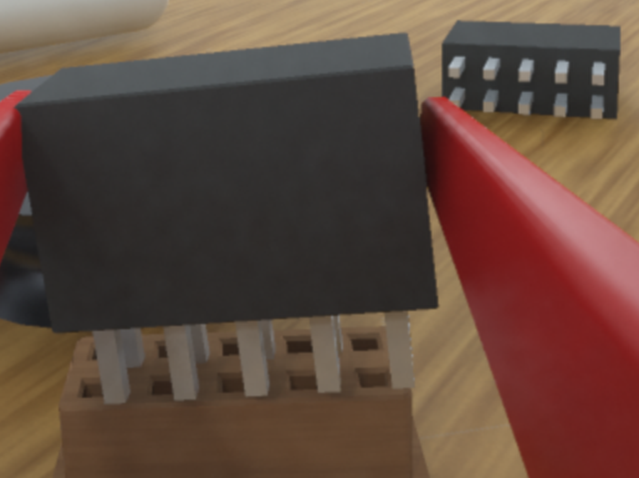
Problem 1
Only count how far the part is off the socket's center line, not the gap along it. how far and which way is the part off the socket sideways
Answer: 3.0 mm right
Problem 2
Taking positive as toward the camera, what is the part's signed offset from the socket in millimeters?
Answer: +5.3 mm
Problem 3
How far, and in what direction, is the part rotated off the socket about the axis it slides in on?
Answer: 7 degrees clockwise
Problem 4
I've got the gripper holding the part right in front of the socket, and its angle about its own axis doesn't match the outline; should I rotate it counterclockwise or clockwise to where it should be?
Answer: Rotate it 7° counterclockwise.
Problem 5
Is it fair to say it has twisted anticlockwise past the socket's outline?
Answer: No
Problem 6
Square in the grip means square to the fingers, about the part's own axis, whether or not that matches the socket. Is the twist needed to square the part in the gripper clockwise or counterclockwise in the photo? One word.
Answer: counterclockwise
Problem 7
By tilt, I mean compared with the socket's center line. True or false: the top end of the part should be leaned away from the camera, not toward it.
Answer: False
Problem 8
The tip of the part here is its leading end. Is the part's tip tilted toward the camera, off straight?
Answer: Yes.
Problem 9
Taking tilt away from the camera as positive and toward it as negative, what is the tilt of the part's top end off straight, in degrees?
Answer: +3°
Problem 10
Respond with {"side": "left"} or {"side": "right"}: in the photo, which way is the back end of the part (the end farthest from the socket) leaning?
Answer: {"side": "left"}
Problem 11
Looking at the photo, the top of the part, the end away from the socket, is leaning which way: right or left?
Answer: left
